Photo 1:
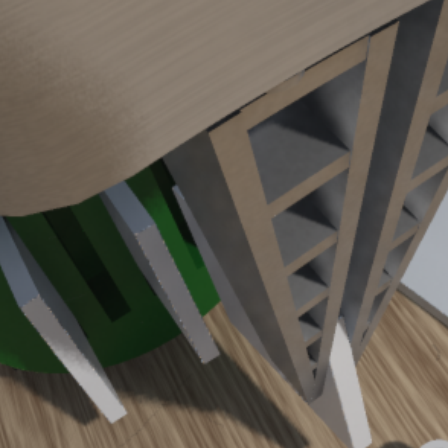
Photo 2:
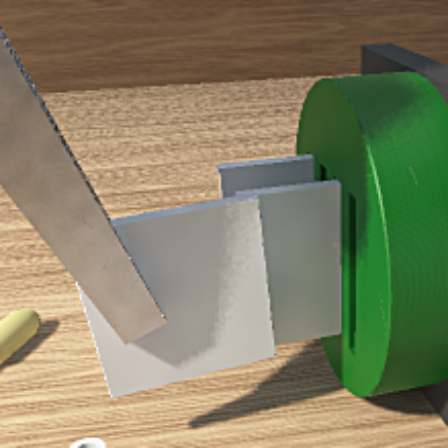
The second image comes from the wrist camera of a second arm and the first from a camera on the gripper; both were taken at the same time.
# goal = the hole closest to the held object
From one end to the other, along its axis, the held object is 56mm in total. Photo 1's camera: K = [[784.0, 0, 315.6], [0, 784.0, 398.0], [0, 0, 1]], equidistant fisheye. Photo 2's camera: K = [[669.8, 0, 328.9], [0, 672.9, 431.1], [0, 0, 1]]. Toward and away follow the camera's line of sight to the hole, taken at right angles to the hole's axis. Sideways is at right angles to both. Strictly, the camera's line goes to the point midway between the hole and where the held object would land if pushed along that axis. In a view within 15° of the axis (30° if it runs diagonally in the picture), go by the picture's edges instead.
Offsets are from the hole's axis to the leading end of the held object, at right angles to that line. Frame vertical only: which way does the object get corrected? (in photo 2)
Toward the bottom
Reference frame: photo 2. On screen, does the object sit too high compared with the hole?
Yes
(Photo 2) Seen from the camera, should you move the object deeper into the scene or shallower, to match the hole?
Shallower
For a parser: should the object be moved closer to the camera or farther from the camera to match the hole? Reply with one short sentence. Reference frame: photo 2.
It should be moved closer to the camera.
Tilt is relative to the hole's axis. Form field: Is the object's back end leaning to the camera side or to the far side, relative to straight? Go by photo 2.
The back end leans 4° to the camera side.
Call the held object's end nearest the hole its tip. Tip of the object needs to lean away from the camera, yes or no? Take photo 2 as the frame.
No
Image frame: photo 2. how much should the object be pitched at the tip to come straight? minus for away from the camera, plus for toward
+4°
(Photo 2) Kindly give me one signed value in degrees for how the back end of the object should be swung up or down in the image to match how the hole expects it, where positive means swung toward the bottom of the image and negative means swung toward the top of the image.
-4°
